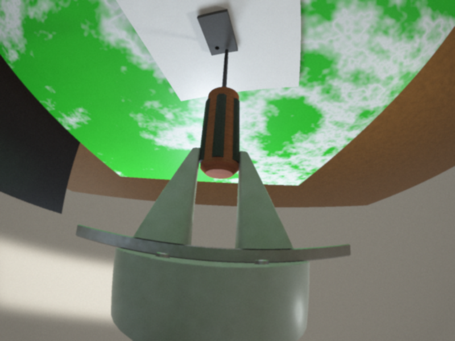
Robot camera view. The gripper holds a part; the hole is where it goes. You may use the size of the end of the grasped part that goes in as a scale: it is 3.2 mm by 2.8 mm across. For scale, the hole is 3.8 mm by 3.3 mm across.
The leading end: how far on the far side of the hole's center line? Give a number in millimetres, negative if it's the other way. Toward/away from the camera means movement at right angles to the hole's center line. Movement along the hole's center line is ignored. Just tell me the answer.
0.7
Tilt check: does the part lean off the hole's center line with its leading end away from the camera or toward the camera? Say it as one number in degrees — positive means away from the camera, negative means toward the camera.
0
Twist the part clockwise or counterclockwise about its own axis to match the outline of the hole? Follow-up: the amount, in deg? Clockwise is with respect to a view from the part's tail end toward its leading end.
Unclear from this view: probably between 18 deg clockwise and 58 deg counterclockwise. I'd look again from closer, or from another side.
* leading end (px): [226, 50]
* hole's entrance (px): [217, 48]
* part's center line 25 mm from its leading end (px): [225, 67]
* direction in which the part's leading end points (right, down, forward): [0.03, -0.93, 0.37]
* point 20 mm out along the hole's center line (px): [215, 61]
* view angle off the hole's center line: 32 deg
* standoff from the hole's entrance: 1.3 mm
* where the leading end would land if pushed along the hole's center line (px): [226, 49]
